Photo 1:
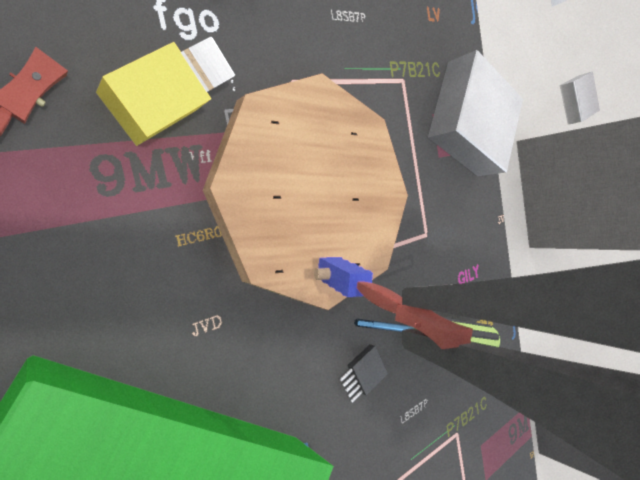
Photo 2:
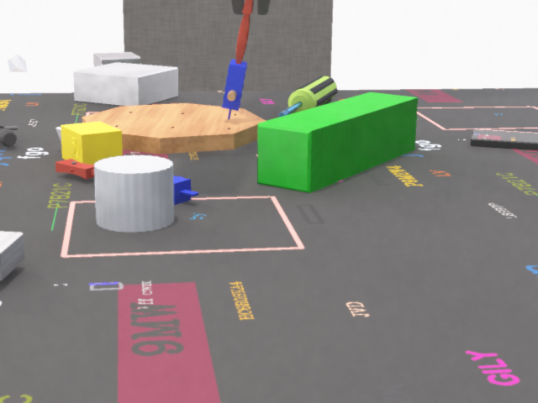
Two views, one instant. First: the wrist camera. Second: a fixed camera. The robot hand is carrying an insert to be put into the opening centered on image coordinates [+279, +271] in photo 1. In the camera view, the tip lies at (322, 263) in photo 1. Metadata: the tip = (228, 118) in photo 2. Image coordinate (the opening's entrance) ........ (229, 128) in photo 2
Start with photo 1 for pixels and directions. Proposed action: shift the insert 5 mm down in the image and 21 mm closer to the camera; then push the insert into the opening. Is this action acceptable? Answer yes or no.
No. Tilt the insert's tail end 11 deg up in the image and 7 deg farther from the camera, pivoting on its tip. Then make that move, and push it straight in.
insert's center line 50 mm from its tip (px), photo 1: (383, 298)
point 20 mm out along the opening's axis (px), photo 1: (304, 275)
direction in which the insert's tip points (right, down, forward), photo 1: [-0.43, -0.18, 0.88]
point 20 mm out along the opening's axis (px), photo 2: (229, 93)
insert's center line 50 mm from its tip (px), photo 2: (243, 36)
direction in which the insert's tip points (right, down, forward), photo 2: [-0.18, 0.89, 0.42]
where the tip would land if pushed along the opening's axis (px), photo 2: (228, 121)
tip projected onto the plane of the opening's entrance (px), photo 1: (319, 263)
